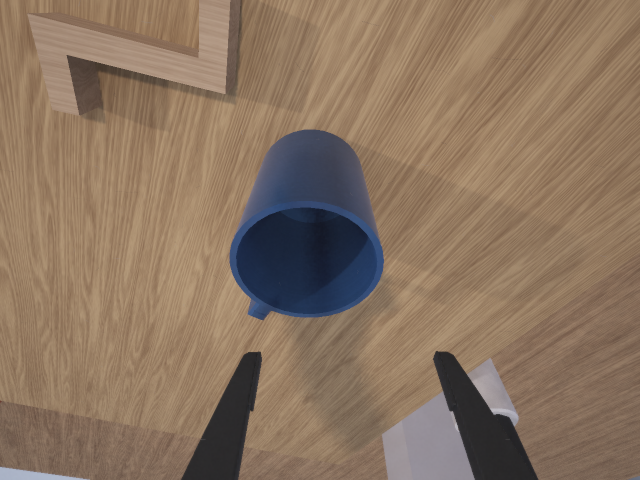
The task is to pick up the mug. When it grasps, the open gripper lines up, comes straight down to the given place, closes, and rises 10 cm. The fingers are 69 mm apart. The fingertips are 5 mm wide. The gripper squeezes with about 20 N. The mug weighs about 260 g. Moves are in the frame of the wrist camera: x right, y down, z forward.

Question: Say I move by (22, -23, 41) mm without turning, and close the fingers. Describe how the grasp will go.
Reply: The fingers miss it, and close on air.

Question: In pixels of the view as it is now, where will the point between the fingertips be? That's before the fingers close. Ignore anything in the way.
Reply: (382, 283)

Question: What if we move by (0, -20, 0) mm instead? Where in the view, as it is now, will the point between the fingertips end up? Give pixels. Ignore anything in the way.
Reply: (347, 304)

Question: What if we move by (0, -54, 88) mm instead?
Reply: (336, 228)

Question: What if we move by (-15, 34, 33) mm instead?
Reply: (312, 398)

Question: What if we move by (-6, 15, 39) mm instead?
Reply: (330, 355)
